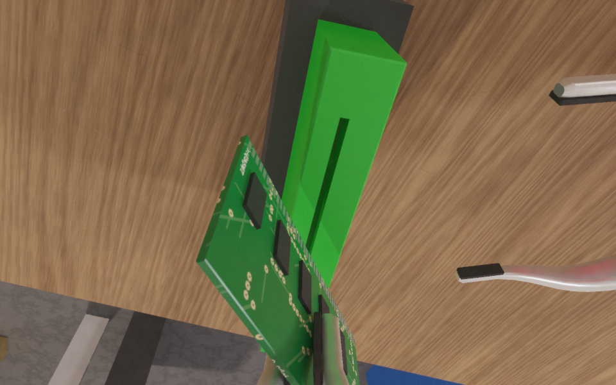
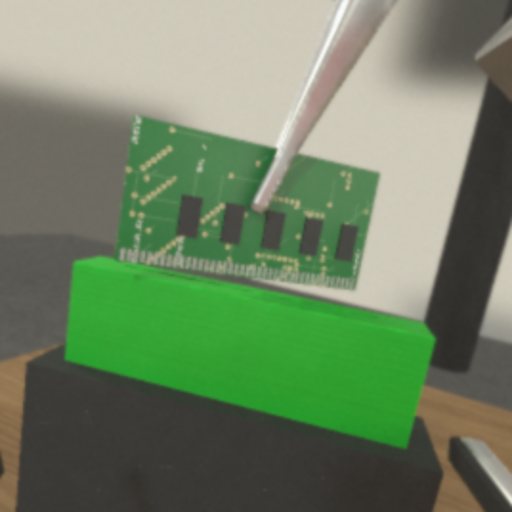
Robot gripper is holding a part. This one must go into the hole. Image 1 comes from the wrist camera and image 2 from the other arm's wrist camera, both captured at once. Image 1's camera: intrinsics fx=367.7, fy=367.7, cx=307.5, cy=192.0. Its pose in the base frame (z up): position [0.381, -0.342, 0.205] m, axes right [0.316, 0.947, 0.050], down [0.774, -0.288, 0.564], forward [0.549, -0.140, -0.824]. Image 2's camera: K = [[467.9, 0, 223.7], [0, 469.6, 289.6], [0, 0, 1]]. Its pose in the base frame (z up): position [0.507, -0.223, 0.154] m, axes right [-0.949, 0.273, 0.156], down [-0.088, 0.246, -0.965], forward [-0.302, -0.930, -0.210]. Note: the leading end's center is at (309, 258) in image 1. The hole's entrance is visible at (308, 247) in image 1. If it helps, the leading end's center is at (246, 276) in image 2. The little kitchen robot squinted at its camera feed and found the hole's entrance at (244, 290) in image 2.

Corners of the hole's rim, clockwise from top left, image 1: (338, 122), (348, 123), (289, 330), (282, 330)
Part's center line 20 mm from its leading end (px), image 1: (308, 315)
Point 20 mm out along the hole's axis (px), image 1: (312, 301)
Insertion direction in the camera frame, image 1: [-0.05, -0.56, 0.82]
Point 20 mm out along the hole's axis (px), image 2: (254, 228)
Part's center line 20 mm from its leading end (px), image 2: (257, 214)
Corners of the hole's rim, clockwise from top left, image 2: (126, 266), (129, 265), (373, 316), (373, 317)
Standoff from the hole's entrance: 4.3 mm
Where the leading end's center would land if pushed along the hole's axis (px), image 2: (243, 289)
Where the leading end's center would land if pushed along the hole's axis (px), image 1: (308, 247)
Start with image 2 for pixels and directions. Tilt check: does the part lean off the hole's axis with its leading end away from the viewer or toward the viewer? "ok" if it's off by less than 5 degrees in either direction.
ok
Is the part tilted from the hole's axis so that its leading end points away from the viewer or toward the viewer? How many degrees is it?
3 degrees toward
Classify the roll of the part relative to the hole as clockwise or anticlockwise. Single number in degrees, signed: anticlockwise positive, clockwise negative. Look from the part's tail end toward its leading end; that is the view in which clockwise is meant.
33
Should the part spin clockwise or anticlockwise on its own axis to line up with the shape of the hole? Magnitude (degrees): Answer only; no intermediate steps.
33 degrees clockwise
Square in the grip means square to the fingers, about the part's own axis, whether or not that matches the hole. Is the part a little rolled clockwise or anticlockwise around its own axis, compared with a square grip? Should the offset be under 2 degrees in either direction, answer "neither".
Anticlockwise
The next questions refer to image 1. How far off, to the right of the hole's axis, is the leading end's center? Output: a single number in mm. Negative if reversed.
-0.1
